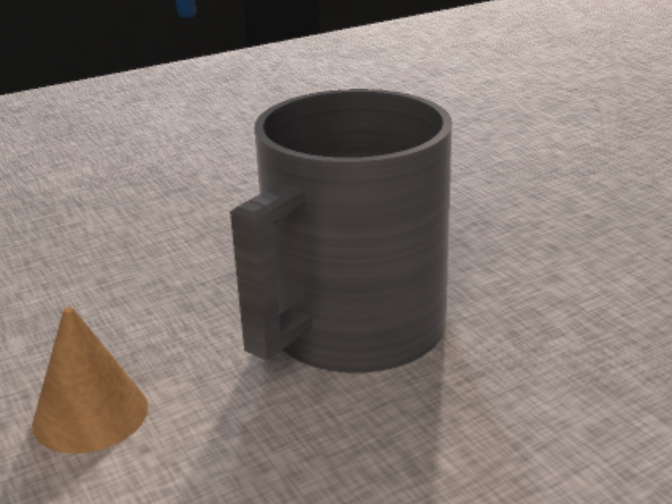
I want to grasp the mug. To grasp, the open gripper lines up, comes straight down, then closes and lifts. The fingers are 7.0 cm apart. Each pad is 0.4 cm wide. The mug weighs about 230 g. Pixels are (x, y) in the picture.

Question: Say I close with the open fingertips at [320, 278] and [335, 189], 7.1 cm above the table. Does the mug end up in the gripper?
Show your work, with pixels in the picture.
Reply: Way in: clear.
The fingers overlap it by 2.5 cm from their tips.
Width at the pads: 0.5 cm
Once gripped, the pads press on it head-on.
Weight: about 230 g
Center of mass: [347, 246], 3.3 cm horizontally from the middle of where it's gripped
The pads can hold that.
Answer: Yes
